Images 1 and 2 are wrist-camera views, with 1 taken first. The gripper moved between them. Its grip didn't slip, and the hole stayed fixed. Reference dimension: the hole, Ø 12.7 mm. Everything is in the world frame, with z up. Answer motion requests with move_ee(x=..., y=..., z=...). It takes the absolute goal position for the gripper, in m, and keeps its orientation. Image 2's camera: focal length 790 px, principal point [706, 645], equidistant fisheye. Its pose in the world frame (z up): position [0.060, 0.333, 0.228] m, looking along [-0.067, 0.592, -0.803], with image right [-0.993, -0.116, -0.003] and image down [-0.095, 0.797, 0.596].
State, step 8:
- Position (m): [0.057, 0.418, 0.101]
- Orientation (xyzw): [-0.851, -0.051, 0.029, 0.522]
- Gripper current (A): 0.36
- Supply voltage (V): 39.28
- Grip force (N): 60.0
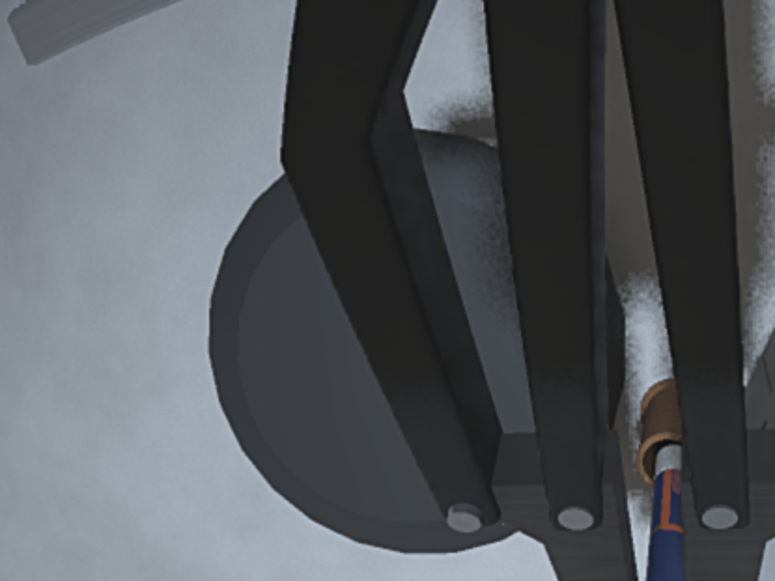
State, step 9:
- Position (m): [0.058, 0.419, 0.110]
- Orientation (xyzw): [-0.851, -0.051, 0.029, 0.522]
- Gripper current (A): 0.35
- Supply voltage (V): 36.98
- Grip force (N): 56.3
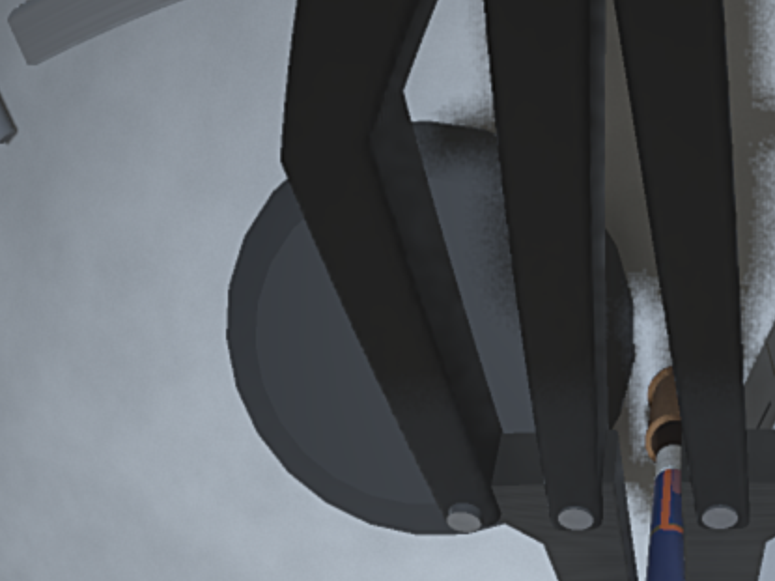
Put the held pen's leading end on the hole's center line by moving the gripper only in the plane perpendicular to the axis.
move_ee(x=0.058, y=0.420, z=0.110)
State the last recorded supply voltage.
36.98 V
